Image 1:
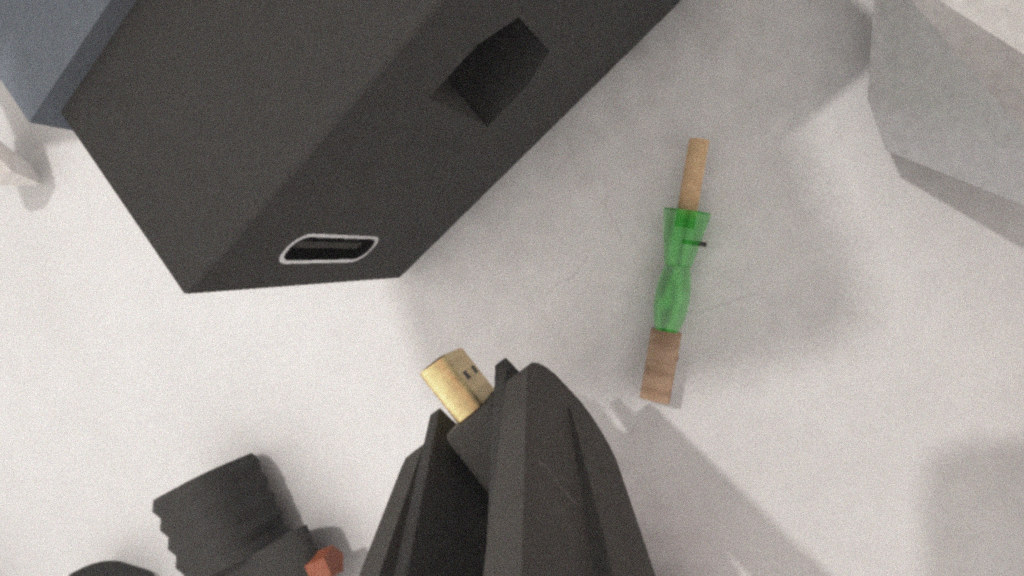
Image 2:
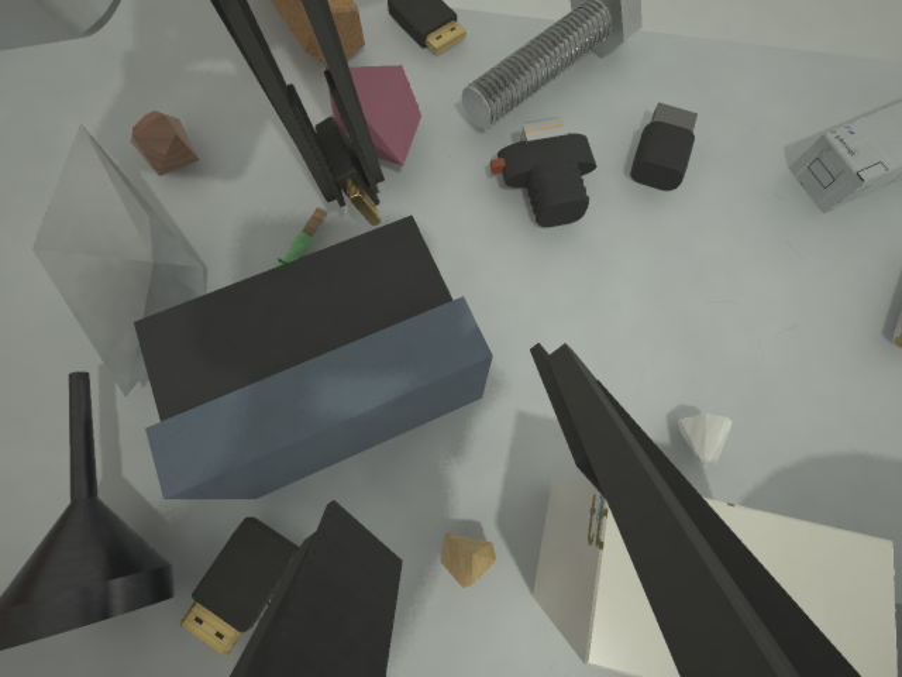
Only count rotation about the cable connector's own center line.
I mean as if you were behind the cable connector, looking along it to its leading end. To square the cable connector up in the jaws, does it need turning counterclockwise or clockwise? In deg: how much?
11° counterclockwise

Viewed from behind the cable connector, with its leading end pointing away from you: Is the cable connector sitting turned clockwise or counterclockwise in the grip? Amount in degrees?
11° clockwise

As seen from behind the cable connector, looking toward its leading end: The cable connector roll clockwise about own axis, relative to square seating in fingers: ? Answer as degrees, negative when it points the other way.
11

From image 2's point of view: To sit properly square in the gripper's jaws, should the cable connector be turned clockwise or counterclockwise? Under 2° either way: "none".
clockwise
